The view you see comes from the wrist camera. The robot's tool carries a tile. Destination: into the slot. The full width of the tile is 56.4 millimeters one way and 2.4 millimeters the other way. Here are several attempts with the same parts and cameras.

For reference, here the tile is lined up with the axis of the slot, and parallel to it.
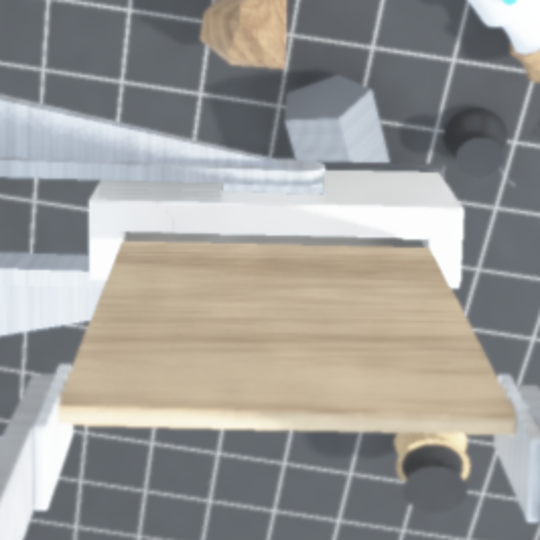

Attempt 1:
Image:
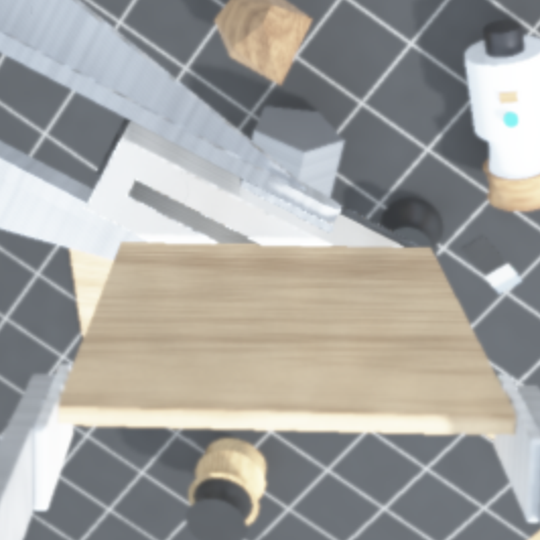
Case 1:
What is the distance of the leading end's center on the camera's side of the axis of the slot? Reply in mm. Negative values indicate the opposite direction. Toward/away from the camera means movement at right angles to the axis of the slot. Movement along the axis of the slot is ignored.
+2.3

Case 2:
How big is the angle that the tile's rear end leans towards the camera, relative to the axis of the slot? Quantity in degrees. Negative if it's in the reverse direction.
0
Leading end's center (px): (275, 250)
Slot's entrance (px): (269, 258)

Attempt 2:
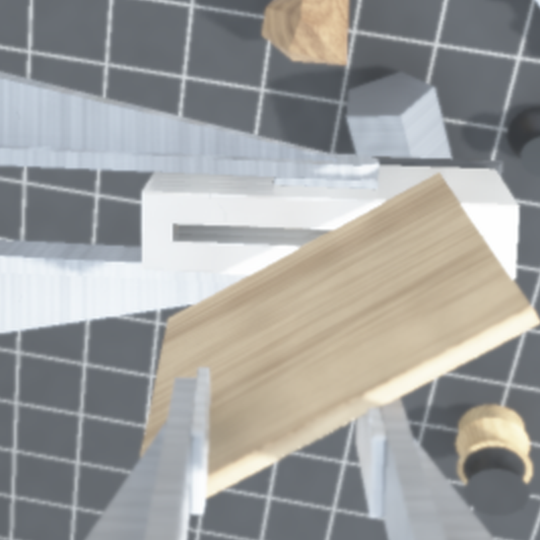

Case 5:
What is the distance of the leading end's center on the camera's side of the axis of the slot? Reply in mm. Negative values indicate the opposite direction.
-1.5

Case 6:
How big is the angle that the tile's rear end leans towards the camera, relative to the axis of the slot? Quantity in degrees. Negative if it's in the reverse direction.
0
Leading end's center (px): (305, 251)
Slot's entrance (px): (326, 238)

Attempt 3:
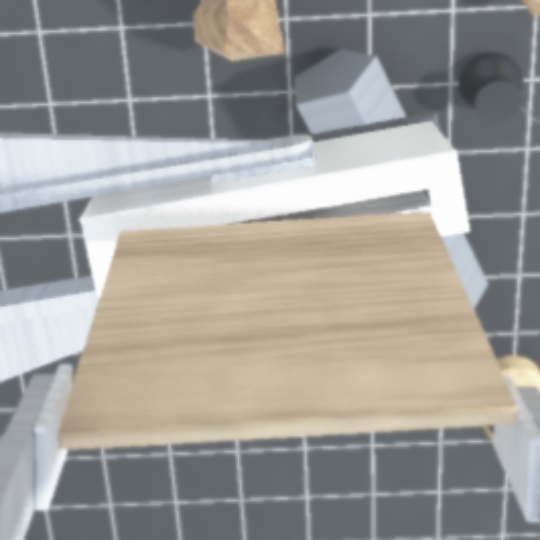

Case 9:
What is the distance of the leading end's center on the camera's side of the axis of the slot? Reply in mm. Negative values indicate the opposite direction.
-0.2

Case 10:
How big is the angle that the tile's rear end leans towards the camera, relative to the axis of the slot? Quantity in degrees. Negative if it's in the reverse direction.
-4
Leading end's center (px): (275, 227)
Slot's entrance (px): (274, 225)

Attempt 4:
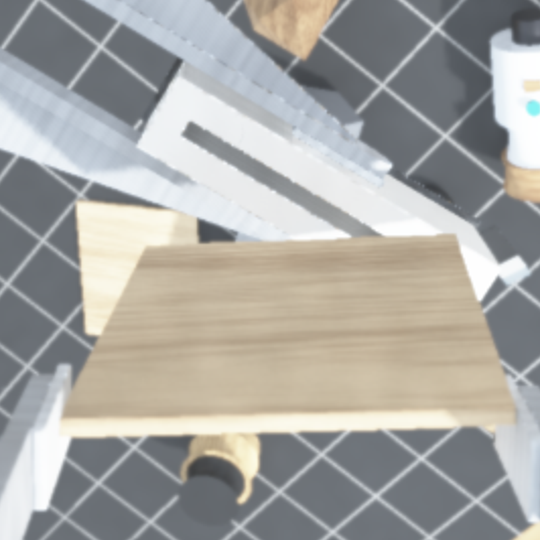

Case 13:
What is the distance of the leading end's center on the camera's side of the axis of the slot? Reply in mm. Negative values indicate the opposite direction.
-5.7

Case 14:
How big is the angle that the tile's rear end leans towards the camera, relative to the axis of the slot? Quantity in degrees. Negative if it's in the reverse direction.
0
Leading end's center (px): (299, 245)
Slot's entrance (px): (320, 208)

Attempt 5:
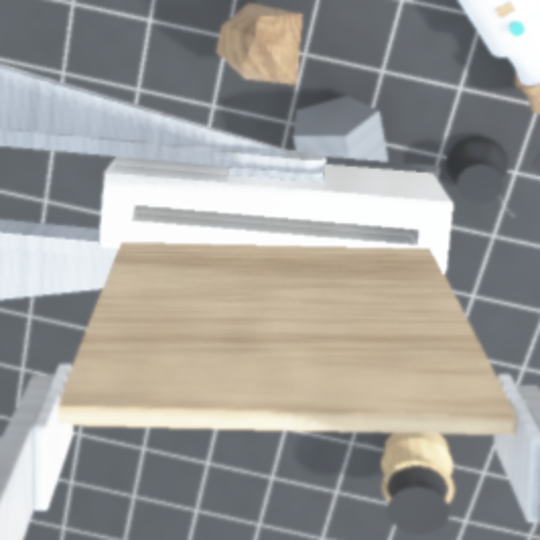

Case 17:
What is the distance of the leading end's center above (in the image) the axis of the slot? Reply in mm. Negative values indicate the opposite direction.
0.0

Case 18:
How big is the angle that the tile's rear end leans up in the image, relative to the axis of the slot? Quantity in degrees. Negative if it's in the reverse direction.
-2
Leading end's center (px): (275, 250)
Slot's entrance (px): (274, 225)

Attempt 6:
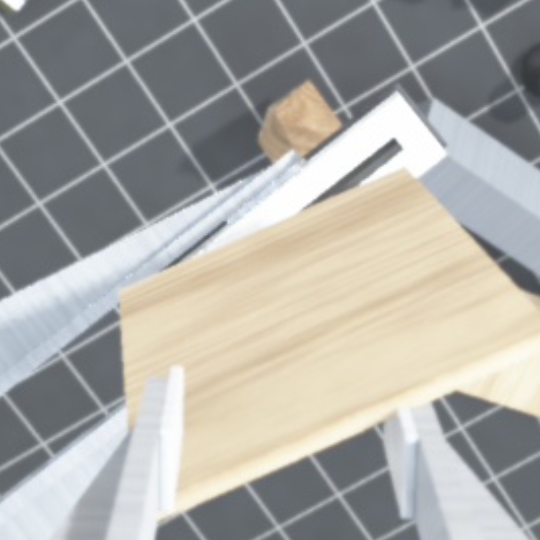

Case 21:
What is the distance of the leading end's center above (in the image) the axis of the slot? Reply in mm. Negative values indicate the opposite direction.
+3.2

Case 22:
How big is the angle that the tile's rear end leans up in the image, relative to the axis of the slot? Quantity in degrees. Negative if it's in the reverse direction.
-11
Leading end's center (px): (264, 233)
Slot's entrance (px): (287, 230)

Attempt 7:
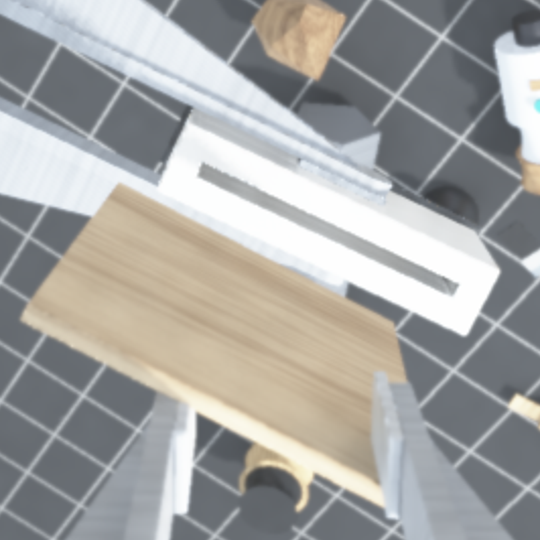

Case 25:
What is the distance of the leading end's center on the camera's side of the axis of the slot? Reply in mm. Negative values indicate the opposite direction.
+1.8

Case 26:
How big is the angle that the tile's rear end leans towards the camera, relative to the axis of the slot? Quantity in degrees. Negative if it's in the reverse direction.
+1
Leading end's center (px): (253, 257)
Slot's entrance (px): (328, 230)
